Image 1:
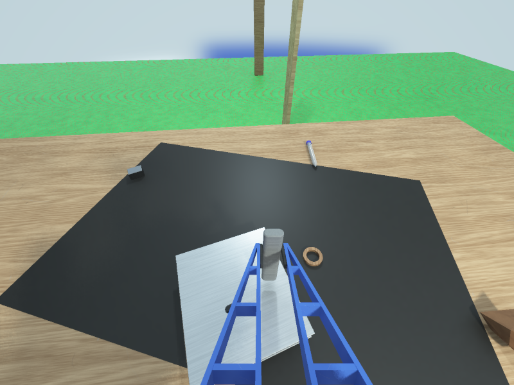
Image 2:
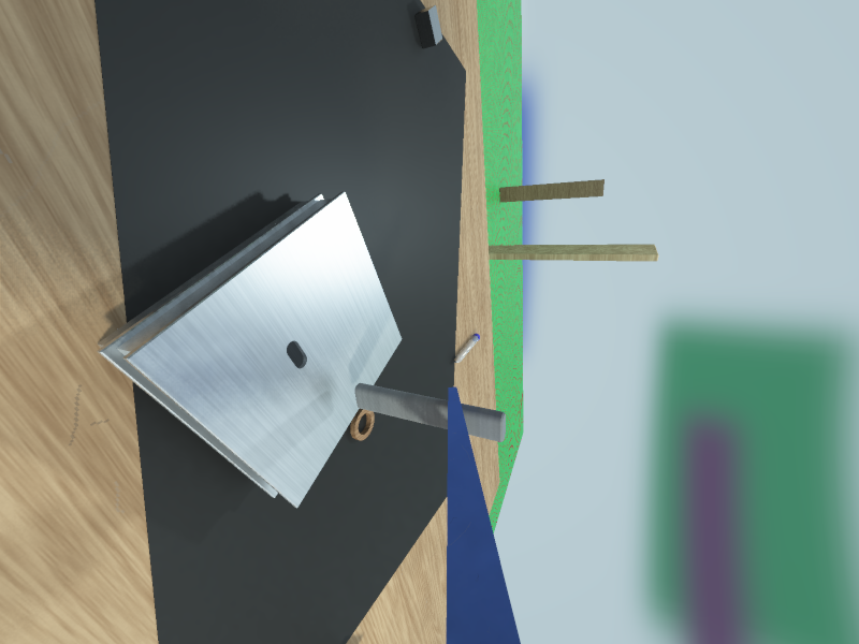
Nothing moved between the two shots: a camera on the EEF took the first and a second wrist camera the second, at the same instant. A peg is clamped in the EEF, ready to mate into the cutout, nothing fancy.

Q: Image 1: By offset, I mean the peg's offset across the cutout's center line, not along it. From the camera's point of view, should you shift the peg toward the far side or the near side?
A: The near side

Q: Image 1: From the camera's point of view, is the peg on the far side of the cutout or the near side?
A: The far side

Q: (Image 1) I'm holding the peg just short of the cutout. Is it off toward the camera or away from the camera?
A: It's off away from the camera.

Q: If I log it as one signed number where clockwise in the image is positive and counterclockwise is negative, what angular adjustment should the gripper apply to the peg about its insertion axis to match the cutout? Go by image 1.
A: -20.8°

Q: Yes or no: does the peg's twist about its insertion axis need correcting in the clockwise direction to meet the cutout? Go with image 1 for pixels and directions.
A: No

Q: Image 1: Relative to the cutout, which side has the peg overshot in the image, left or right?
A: Right

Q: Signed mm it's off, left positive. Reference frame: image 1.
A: -35.2 mm
